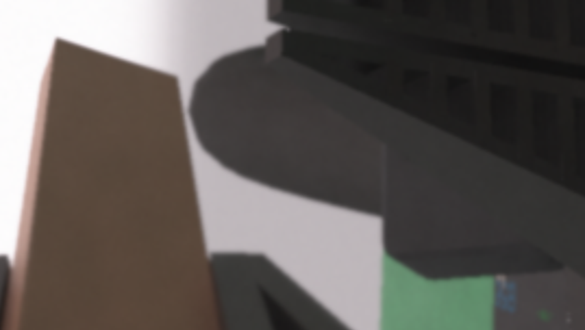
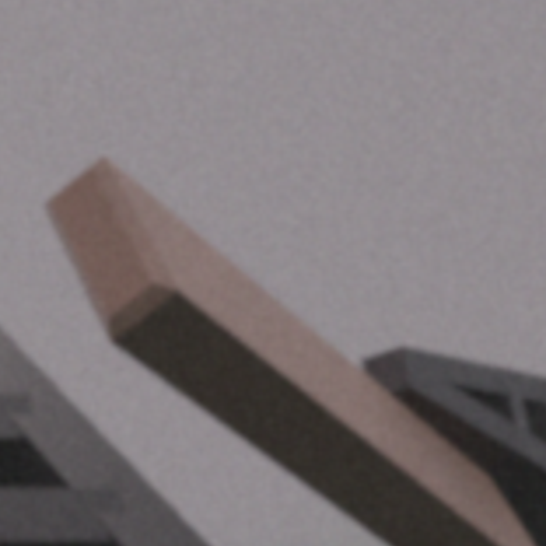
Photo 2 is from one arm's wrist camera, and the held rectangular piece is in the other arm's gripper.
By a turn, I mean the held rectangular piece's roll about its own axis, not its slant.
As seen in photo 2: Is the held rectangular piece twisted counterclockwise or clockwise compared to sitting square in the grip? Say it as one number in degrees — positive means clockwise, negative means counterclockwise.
-20
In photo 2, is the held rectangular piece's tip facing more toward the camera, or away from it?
toward
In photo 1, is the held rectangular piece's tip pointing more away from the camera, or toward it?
away
